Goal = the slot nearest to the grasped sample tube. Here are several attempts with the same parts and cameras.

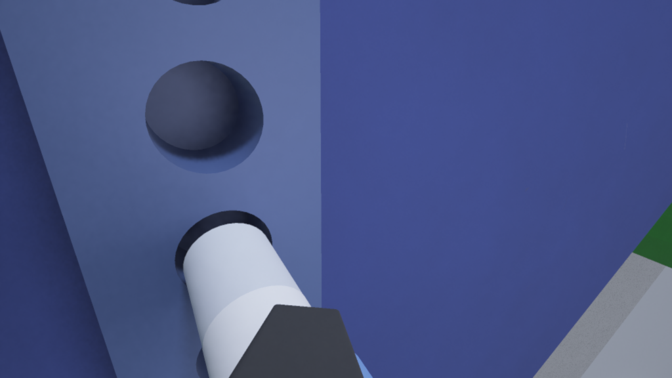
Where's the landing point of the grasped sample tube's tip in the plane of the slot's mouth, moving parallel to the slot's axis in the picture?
(227, 255)

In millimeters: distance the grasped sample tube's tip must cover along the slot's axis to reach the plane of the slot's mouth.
1 mm

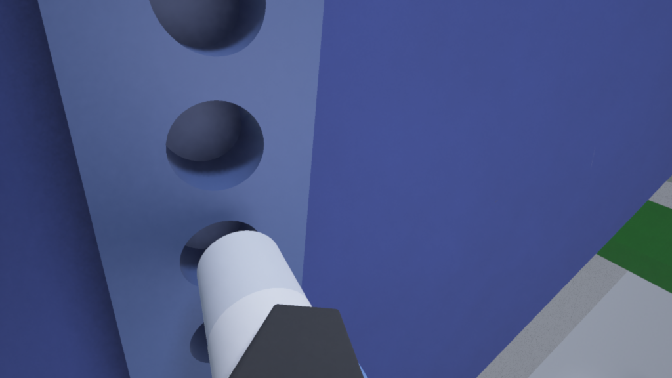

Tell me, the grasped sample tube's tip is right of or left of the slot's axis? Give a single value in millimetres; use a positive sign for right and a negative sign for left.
3

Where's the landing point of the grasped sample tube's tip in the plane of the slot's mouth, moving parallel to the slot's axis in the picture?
(226, 236)

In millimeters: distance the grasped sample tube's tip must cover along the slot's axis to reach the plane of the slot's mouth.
13 mm

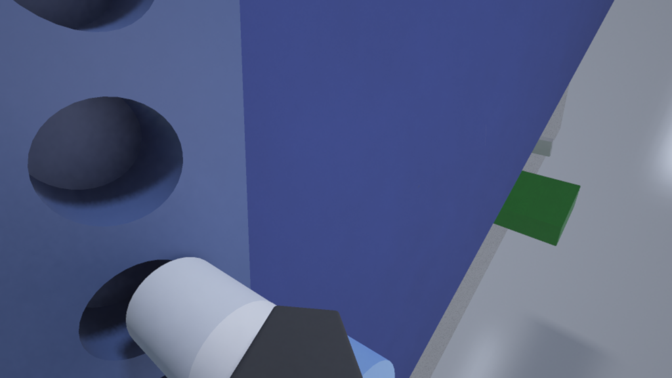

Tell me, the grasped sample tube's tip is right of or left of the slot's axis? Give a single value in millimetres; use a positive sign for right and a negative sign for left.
5

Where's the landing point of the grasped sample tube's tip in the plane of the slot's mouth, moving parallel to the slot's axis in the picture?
(171, 296)

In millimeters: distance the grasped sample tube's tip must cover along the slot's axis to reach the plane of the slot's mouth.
1 mm

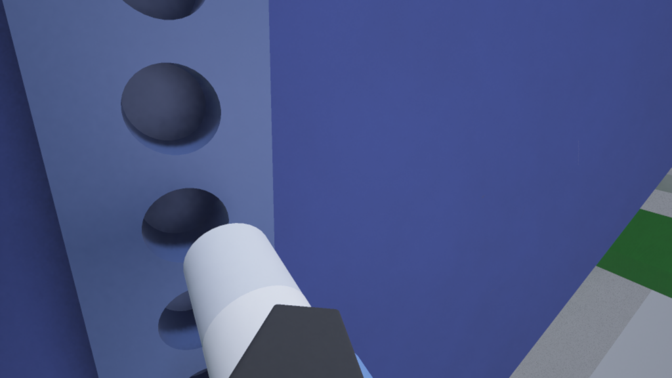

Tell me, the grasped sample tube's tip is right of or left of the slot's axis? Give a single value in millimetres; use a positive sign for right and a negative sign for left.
5

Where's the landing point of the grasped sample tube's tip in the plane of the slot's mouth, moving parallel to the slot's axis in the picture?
(209, 222)

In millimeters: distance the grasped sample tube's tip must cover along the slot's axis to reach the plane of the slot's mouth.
21 mm

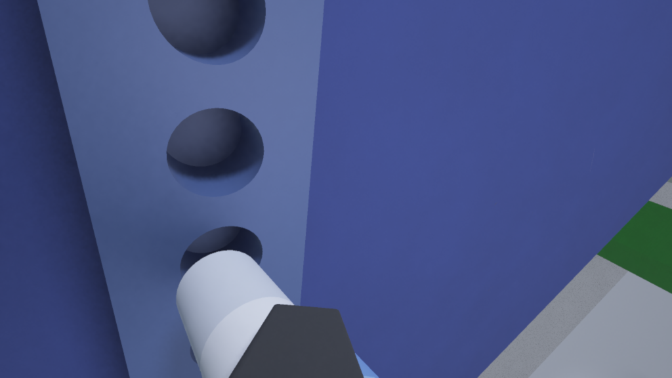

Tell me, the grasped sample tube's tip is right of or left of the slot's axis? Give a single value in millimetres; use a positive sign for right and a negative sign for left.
-3

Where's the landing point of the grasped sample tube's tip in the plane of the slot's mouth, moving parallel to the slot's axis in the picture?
(208, 254)

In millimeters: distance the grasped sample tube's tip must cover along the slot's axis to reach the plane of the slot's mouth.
13 mm

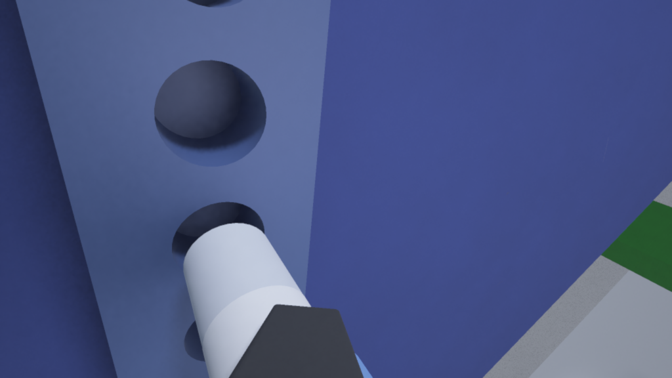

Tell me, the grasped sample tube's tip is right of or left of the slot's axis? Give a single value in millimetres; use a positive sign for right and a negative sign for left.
0

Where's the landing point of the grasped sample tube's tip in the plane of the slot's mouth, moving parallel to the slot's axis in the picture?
(221, 241)

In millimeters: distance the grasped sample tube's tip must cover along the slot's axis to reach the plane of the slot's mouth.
7 mm

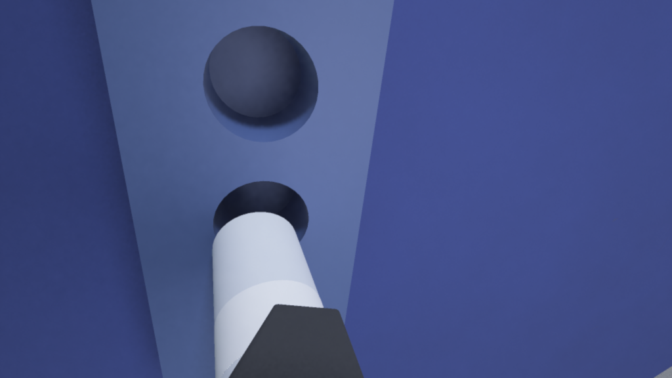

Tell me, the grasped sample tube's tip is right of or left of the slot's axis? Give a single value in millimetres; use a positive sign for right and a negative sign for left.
-2

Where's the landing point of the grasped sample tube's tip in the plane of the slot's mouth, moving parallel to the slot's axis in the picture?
(255, 240)

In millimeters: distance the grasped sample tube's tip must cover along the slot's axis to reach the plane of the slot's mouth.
1 mm

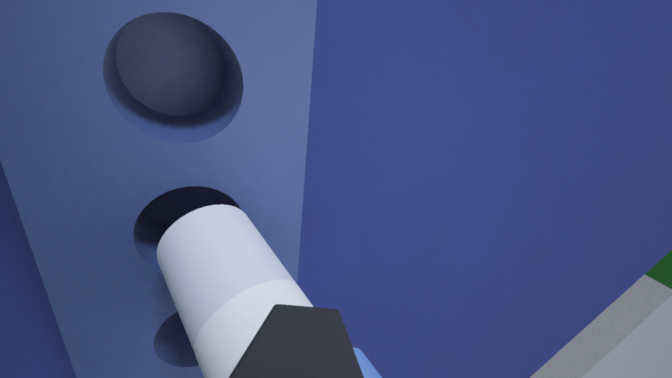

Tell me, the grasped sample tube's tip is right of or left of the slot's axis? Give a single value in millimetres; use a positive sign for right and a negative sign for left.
2

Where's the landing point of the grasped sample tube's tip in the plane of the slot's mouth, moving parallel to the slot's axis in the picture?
(204, 232)

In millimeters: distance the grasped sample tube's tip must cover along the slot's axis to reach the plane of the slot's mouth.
3 mm
